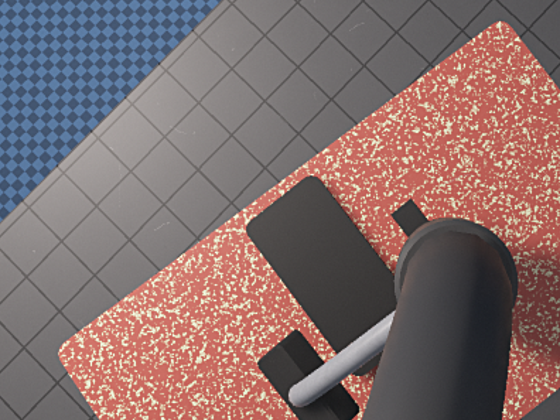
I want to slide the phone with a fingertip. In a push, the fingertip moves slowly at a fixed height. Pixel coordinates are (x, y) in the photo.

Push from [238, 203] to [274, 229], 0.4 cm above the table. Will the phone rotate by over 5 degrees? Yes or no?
No
